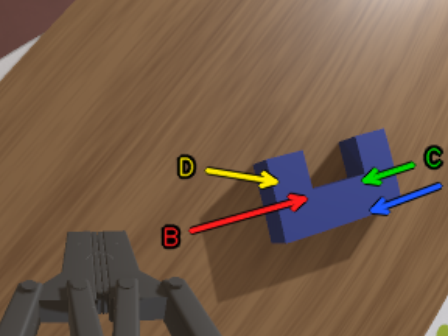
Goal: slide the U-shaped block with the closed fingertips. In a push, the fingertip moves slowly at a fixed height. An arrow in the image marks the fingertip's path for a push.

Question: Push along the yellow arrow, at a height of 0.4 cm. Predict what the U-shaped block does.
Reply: It slides along with almost no turn.
